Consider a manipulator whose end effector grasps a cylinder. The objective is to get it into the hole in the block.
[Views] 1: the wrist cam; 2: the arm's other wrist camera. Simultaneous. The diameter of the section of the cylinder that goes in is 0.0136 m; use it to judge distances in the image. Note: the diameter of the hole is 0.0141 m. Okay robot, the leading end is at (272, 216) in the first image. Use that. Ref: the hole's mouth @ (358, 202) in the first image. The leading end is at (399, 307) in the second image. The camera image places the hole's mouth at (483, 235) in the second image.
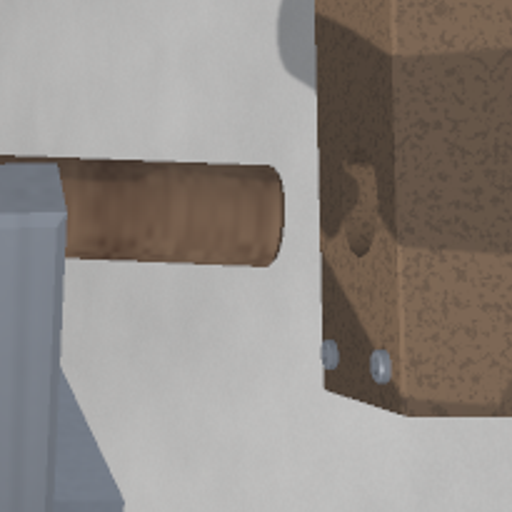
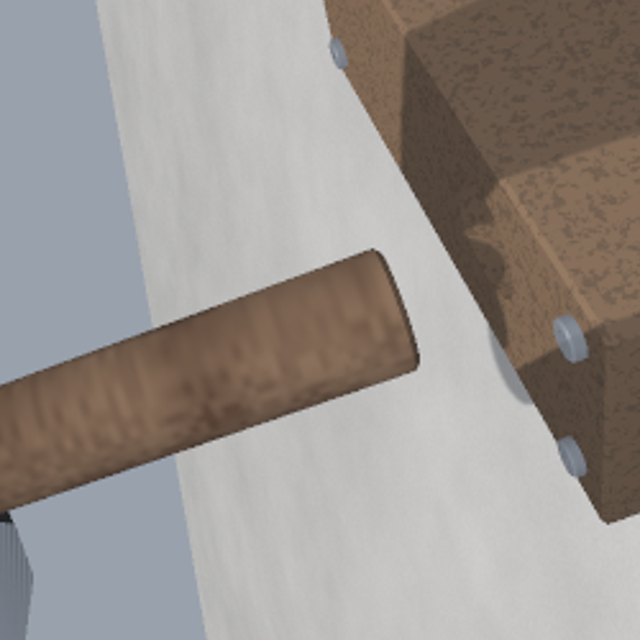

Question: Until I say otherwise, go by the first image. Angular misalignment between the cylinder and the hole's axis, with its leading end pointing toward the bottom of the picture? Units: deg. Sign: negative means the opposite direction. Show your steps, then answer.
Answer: Leading end at (272, 216)
20 mm back along its center line: (121, 210)
If it were straight, that would be at (121, 217)
The difference has a component of 7.7 px toward the top of the picture
At about 7.45 px/mm, that's 7.7 / 7.45 = 1.0 mm
Its back end leans asin(1.0 / 20) = 3° that way, so its leading end points toward the bottom of the picture
=> 3

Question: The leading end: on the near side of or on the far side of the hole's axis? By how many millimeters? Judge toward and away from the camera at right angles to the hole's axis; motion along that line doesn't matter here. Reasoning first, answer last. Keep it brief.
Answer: The first image: leading end at (272, 216), hole at (358, 202)
The second image: leading end at (399, 307), hole at (483, 235)
Let g be the gap along the axis, d the offset away from the first image's camera, and s the offset downward in the first image
s ≈ 1.7 mm
In the first image it looks 10.7 mm out along the axis: 0.95 g + 0.31 d = 10.7
In the second image it looks 3.8 mm across the axis (down is positive): 0.59 d + 0.8 s = 3.8
Solving: g = 9.9 mm, d = 4.1 mm
=> far side, 4.1 mm
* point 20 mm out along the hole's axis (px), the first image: (203, 204)
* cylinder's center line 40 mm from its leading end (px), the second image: (48, 432)
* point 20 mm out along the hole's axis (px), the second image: (296, 309)
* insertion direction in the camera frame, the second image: [0.92, -0.36, -0.15]
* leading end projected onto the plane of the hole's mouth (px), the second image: (492, 271)
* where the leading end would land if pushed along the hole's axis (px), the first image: (348, 215)
